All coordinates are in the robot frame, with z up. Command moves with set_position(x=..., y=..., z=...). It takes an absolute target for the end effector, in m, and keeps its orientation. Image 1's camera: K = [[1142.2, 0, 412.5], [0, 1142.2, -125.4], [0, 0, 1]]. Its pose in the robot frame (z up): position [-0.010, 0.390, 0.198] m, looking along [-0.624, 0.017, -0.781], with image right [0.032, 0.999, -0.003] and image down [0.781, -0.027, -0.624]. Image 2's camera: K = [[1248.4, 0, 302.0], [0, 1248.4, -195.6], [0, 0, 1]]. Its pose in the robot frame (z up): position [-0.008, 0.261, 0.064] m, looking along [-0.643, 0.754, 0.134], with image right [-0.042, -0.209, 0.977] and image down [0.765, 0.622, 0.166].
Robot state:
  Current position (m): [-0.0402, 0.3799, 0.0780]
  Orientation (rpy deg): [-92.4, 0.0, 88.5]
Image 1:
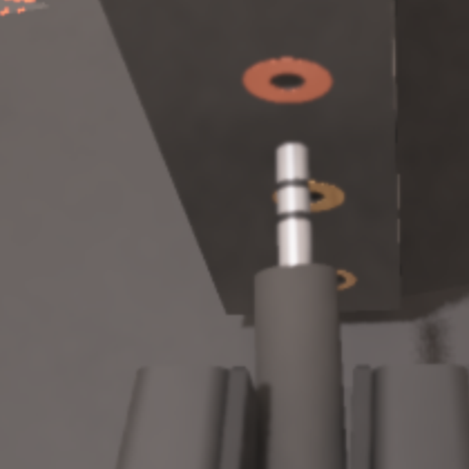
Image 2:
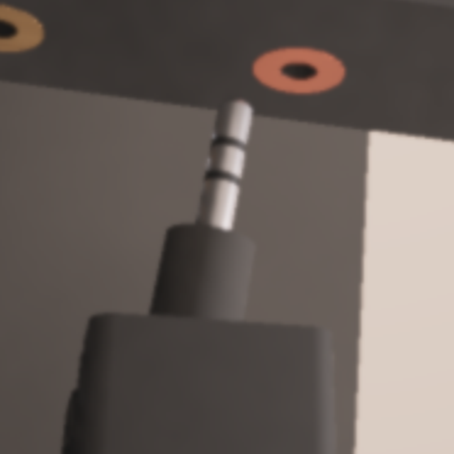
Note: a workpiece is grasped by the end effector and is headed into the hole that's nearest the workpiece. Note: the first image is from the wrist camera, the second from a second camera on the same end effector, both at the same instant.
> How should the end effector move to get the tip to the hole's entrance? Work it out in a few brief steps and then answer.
Now at [-0.0402, 0.3799, 0.0780]
Move by [-0.0047, -0.0001, 0.0063]
x: -0.0402 - 0.0047 = -0.0449
y: 0.3799 - 0.0001 = 0.3798
z: 0.0780 + 0.0063 = 0.0843
Final answer: set_position(x=-0.0449, y=0.3798, z=0.0843)
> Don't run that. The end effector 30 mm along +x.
set_position(x=-0.0102, y=0.3799, z=0.0780)
